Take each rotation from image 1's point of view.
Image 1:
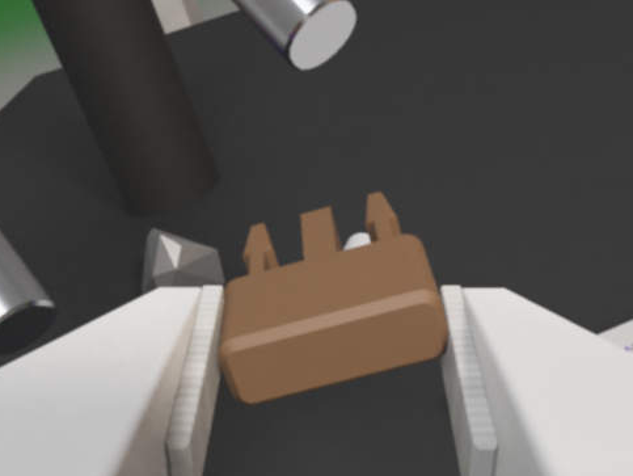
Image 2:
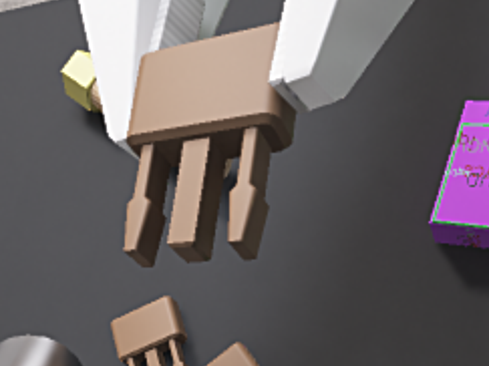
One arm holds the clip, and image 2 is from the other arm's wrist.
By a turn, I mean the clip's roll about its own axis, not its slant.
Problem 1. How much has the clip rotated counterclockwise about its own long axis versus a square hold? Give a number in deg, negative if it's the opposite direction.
15

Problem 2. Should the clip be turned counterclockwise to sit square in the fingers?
No

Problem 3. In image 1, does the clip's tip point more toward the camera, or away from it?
Away
